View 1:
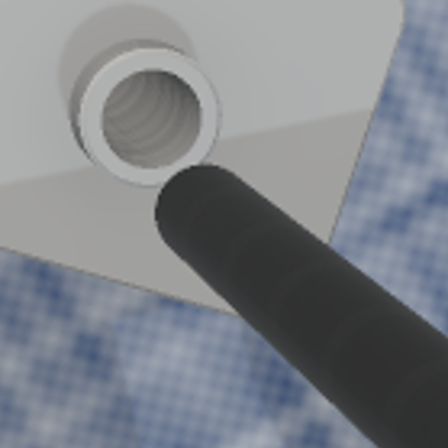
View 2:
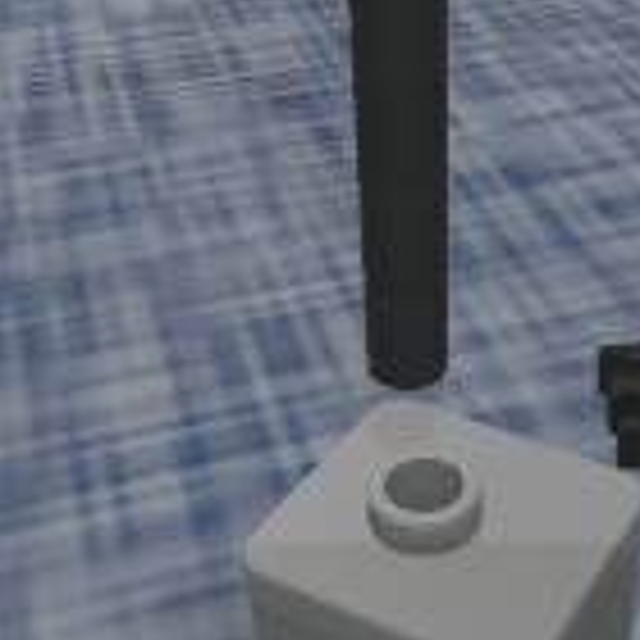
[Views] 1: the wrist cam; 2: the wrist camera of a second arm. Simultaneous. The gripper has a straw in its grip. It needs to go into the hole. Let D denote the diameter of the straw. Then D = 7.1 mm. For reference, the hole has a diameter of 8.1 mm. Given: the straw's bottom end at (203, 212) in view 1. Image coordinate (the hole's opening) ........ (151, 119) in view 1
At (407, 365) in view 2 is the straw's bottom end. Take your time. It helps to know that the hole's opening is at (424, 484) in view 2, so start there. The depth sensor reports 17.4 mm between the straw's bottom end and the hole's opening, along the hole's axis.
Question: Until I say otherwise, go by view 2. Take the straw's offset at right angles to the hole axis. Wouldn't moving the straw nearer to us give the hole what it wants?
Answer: No

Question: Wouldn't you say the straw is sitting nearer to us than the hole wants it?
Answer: Yes

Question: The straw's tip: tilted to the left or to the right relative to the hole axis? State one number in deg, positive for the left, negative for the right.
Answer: +1.2

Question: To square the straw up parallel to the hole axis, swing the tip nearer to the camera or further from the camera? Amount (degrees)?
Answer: further, 0.3°
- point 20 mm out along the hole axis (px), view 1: (214, 175)
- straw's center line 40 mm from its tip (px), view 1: (391, 374)
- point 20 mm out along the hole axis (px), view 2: (416, 321)
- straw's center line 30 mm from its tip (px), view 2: (398, 41)
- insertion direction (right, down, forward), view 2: [0.01, 0.78, 0.62]
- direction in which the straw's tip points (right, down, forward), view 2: [-0.01, 0.78, 0.62]
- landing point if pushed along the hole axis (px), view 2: (415, 507)
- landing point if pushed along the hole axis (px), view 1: (149, 159)

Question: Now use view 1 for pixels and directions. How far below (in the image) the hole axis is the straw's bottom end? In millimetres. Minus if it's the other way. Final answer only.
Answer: +3

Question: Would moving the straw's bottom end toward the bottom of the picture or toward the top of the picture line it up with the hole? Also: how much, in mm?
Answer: up, 3 mm
